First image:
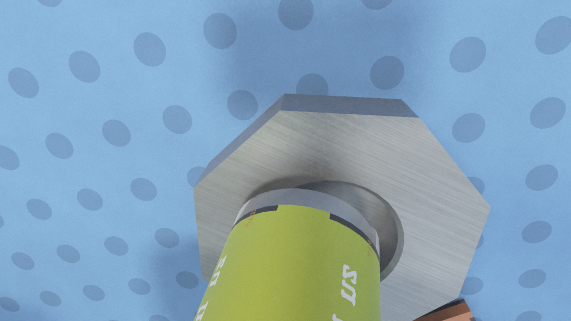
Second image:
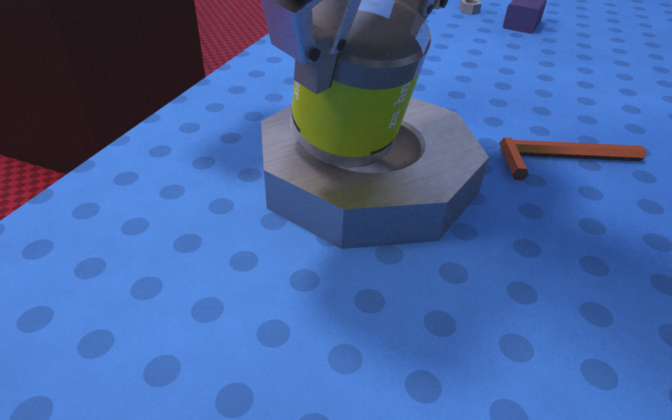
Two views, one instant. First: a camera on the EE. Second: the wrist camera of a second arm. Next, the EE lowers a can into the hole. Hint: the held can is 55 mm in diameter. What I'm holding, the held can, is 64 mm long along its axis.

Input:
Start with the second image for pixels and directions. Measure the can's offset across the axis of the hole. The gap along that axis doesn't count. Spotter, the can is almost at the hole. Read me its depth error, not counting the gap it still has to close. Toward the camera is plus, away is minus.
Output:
+3.2 mm
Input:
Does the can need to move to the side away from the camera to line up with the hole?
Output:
Yes
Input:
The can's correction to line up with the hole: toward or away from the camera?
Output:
Away
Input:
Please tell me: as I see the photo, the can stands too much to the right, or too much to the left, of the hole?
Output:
Too much to the left
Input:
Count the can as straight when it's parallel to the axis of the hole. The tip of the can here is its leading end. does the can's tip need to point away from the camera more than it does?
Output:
no
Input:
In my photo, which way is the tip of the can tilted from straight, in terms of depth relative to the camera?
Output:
Away from the camera
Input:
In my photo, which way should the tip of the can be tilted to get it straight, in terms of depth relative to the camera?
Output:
Toward the camera
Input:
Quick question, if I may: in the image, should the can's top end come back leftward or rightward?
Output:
It should come back 8° leftward.
